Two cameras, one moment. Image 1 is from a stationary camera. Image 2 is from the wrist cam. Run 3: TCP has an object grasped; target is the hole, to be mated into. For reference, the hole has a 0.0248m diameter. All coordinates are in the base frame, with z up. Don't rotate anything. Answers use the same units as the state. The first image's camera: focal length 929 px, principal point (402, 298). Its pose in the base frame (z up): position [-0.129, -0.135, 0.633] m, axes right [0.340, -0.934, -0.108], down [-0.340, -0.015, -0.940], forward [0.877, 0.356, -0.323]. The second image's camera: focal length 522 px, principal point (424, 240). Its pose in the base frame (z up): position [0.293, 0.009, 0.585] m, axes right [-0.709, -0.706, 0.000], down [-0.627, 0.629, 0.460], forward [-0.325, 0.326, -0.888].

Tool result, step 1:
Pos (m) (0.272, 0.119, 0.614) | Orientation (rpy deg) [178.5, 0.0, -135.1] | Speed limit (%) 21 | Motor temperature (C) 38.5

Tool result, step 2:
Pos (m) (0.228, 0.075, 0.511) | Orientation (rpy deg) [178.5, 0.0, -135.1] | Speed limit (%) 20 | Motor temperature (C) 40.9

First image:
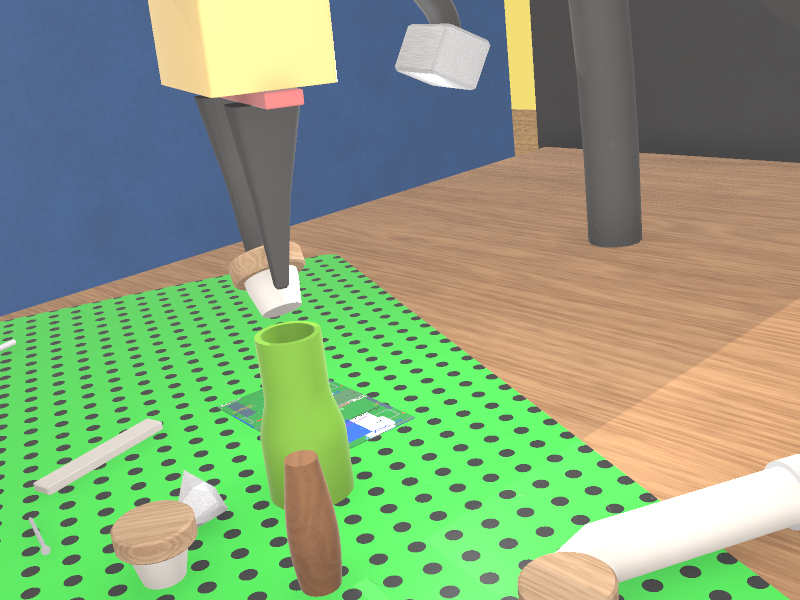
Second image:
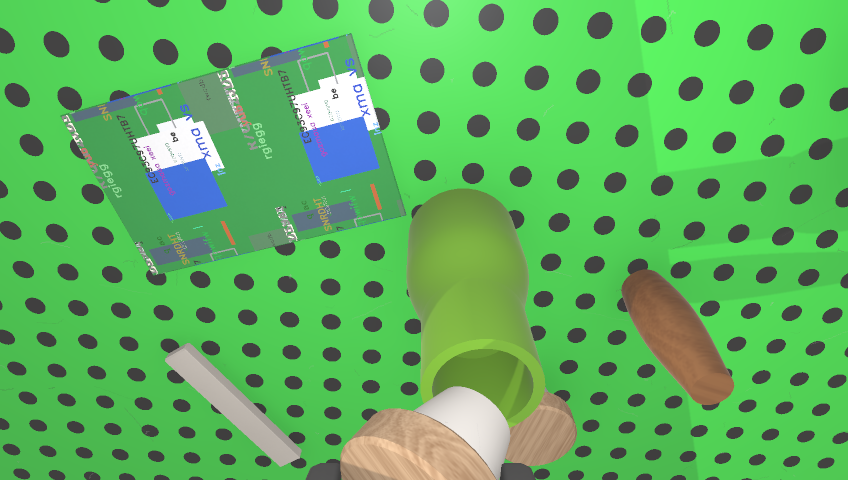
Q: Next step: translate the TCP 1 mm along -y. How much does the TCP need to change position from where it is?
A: (0.000, -0.001, 0.000)
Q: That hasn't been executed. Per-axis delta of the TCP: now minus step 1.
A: (-0.044, -0.044, -0.103)
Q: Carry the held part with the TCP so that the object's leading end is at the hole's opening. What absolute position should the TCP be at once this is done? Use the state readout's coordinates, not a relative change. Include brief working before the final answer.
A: Now at (0.228, 0.075, 0.511)
Move by (-0.002, -0.002, -0.010)
x: 0.228 - 0.002 = 0.226
y: 0.075 - 0.002 = 0.073
z: 0.511 - 0.010 = 0.501
So: (0.226, 0.073, 0.501)
